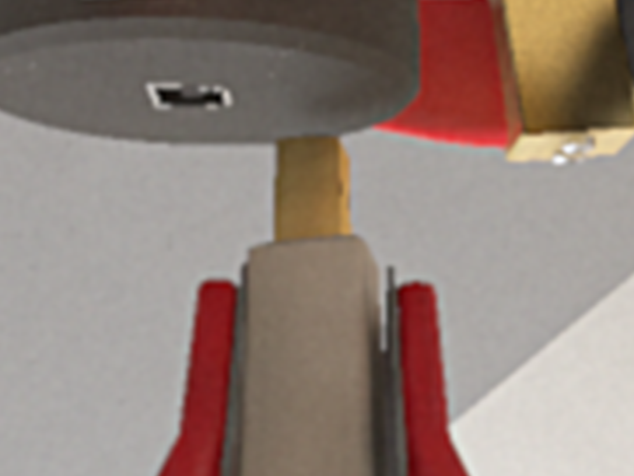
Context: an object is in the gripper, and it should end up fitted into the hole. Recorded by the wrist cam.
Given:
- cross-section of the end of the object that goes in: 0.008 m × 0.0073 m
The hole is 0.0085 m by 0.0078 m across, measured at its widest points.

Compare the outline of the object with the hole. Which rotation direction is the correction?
Clockwise

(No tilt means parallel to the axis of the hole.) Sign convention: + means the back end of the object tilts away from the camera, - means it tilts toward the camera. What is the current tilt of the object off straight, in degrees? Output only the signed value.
-14

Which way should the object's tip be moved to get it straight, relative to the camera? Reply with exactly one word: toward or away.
toward

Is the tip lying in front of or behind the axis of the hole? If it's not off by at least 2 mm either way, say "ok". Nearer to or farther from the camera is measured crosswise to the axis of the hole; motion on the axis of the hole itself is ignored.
Behind
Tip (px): (314, 149)
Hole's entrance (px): (190, 96)
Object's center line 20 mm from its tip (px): (314, 335)
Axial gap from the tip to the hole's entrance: 0.0040 m
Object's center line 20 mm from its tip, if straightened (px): (309, 345)
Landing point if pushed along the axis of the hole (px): (314, 113)
